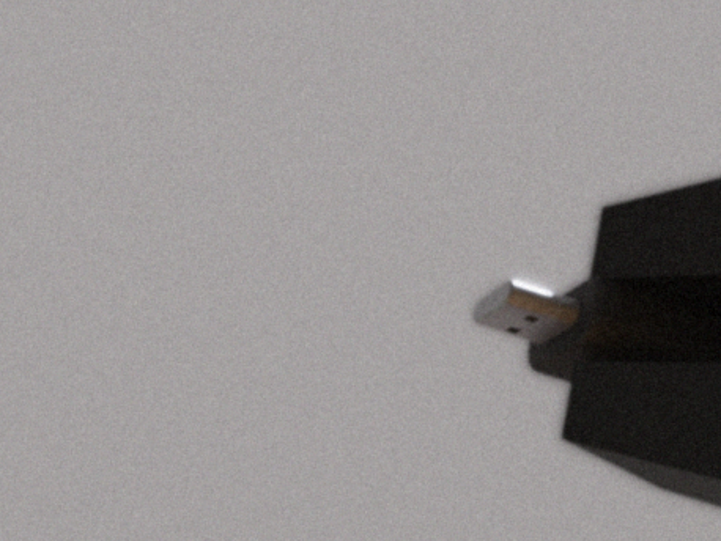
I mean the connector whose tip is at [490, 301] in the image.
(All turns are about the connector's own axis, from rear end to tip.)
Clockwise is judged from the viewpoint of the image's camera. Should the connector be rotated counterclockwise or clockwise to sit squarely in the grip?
clockwise
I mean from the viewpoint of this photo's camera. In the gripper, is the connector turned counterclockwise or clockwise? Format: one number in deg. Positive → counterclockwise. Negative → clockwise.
+9.2
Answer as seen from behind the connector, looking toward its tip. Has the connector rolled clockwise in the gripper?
yes
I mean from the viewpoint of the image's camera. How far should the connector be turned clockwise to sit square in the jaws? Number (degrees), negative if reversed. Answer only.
+9.2
